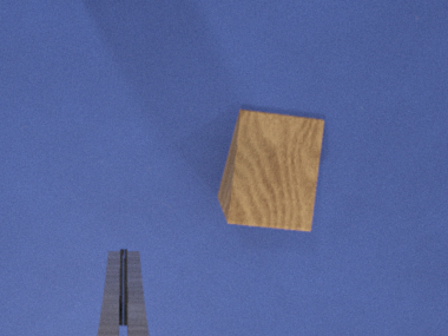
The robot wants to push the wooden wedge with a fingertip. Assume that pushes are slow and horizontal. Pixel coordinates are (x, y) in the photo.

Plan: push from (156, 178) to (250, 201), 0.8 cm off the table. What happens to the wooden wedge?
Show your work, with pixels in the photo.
In the photo, it goes mostly right.
The center of mass is at (268, 179).
The push's line passes below the center of mass.
Pushing right, below the center of mass, turns it counterclockwise.
Answer: It slides, and turns counterclockwise by about 25° (seen from above).
